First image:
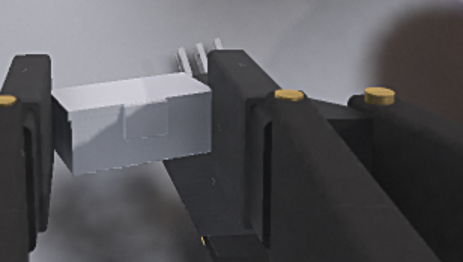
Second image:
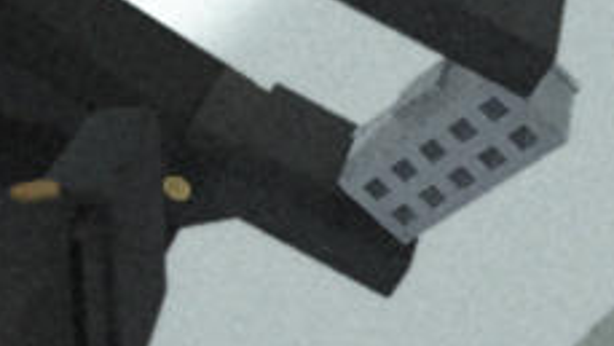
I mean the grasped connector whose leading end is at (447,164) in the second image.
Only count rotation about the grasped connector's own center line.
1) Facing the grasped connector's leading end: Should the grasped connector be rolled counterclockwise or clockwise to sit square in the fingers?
counterclockwise
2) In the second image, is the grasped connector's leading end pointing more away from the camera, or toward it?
toward
